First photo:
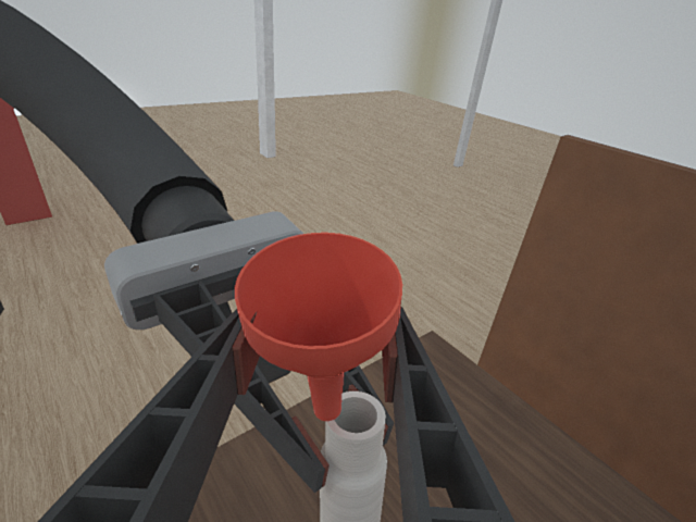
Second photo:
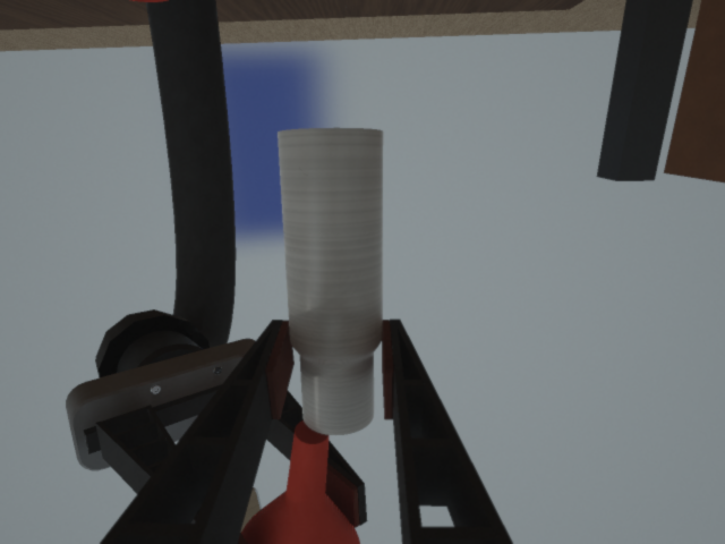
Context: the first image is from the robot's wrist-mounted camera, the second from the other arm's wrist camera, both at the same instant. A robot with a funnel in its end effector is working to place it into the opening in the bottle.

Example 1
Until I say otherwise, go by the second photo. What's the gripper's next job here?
Swing the funnel's rear end 7° right and 9° closer to the camera, pivoting on its tip. Move the funnel 8.4 mm right and 6.7 mm farther from the camera. Then slide it straight in.
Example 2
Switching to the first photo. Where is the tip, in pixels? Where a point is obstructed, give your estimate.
(327,408)
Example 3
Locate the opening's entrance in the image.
(355,414)
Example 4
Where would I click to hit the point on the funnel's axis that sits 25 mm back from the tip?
(325,370)
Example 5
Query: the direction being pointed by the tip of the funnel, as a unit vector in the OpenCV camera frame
[0.01, 0.75, 0.66]
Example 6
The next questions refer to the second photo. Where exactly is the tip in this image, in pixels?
(312,431)
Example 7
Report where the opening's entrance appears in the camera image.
(338,413)
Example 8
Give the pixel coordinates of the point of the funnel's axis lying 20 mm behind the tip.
(307,478)
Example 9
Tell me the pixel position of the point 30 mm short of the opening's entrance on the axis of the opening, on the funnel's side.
(340,491)
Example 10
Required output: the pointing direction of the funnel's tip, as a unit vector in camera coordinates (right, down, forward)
[0.12, -0.91, -0.40]
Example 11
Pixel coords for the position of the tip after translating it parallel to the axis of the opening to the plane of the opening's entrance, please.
(312,427)
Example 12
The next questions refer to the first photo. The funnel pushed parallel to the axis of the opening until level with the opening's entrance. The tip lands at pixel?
(327,410)
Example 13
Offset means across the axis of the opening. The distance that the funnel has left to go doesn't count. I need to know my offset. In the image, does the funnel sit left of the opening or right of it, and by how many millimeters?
Left of it, 10.6 mm
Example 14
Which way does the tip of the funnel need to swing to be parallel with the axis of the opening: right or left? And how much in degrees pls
1° left
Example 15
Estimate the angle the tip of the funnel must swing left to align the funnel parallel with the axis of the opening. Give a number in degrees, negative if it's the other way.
1
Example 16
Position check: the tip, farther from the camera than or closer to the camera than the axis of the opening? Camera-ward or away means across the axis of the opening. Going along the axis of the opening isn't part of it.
Farther
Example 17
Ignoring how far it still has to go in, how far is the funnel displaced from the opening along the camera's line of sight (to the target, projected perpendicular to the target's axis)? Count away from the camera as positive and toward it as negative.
+1.4 mm
